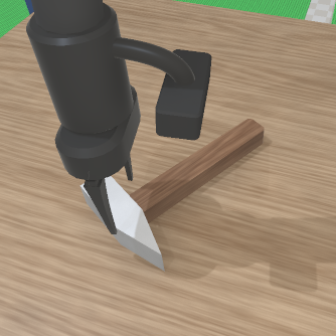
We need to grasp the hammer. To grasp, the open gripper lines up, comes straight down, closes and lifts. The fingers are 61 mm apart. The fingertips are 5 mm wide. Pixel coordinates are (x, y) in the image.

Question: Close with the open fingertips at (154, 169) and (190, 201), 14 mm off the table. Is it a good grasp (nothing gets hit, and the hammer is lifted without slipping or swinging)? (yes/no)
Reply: no
